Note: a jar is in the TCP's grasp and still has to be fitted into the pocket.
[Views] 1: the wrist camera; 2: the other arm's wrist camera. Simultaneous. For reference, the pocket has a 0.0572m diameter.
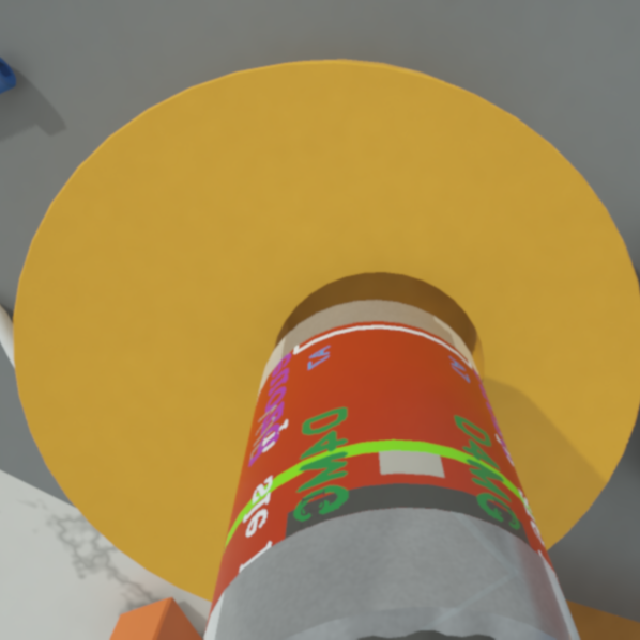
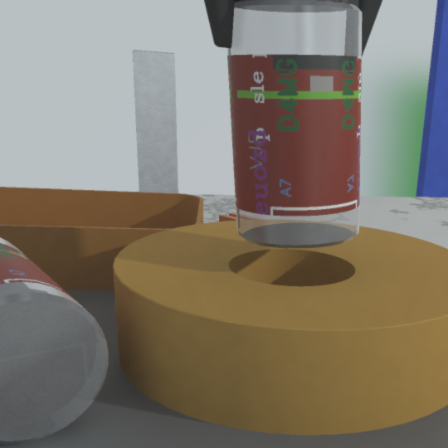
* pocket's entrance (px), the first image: [379, 372]
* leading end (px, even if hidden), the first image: [371, 396]
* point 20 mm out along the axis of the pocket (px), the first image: [379, 409]
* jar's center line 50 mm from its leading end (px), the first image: [382, 539]
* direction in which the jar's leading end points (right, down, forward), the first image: [-0.13, -0.41, 0.90]
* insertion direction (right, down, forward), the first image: [-0.08, -0.38, 0.92]
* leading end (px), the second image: [298, 234]
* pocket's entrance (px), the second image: [292, 266]
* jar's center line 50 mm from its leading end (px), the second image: [296, 116]
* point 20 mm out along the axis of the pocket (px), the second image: [294, 222]
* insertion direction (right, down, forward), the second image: [-0.07, 0.93, 0.36]
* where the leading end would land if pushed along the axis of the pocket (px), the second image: [297, 266]
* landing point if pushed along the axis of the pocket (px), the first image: [372, 369]
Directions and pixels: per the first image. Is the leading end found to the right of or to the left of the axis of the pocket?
left
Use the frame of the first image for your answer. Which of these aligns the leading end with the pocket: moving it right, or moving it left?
right
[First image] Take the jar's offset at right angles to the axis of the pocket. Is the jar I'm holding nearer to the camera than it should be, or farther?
It's nearer than it should be.
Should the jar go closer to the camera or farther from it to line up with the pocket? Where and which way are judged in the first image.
Farther
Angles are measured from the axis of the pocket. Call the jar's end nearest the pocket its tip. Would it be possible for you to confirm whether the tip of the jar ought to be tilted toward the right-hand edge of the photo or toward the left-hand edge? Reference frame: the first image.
It ought to be tilted toward the right-hand edge.
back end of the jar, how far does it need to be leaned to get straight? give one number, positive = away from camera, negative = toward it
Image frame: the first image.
-2°
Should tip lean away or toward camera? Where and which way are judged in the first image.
away
